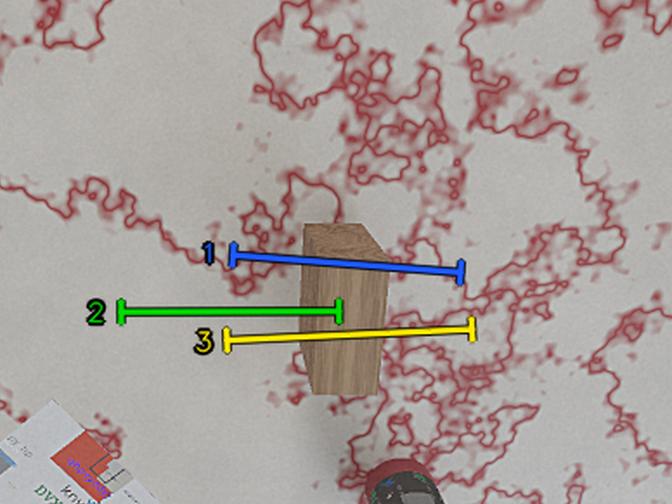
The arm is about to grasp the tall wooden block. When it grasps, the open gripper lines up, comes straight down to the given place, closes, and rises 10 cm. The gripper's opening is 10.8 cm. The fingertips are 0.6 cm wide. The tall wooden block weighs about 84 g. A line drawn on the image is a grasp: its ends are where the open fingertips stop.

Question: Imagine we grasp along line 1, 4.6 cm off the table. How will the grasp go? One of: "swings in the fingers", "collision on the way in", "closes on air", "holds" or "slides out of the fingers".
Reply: holds
